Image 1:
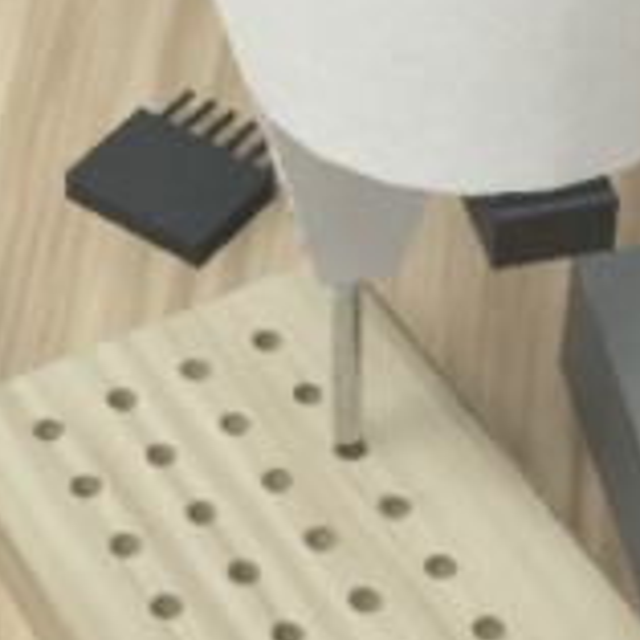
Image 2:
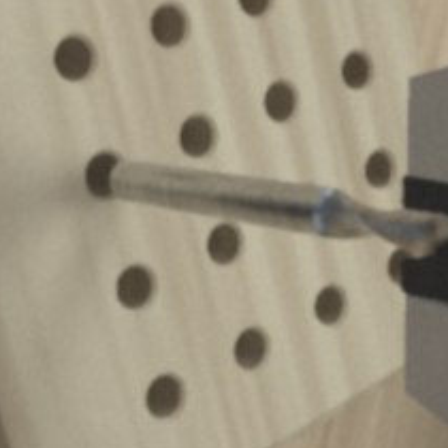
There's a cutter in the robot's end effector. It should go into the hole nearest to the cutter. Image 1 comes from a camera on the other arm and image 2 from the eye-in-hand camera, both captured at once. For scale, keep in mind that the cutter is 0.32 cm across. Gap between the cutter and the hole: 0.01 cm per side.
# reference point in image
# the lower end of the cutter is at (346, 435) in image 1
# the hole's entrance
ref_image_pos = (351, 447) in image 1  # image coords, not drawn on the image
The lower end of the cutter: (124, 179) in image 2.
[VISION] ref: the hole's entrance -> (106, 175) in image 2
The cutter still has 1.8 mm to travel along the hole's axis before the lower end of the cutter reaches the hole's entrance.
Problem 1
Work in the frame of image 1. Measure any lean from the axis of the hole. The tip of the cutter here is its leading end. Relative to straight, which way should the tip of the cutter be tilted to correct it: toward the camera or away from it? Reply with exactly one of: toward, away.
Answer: away
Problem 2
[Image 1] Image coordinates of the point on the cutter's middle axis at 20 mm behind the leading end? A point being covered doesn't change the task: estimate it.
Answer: (346, 306)
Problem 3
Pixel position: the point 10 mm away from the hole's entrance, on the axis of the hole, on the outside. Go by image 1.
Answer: (353, 387)
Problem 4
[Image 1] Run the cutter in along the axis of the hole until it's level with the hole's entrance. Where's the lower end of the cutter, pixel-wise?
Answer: (346, 445)
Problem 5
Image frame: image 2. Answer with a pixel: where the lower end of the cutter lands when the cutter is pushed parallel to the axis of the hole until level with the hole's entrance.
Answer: (112, 178)
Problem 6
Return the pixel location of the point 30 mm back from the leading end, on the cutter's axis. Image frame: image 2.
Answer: (416, 226)
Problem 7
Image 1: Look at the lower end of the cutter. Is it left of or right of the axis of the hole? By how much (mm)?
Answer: Left, 1 mm
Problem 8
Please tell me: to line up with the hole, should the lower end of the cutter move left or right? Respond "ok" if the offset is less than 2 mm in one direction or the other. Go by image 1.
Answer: ok
